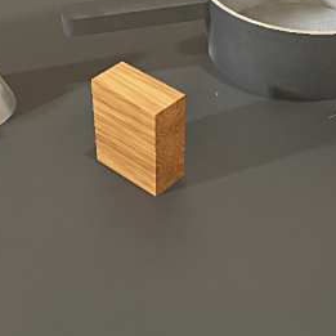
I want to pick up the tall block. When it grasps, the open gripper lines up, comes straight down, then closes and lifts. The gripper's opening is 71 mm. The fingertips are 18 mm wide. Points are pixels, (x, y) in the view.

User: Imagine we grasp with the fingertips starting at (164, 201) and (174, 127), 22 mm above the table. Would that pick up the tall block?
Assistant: No.
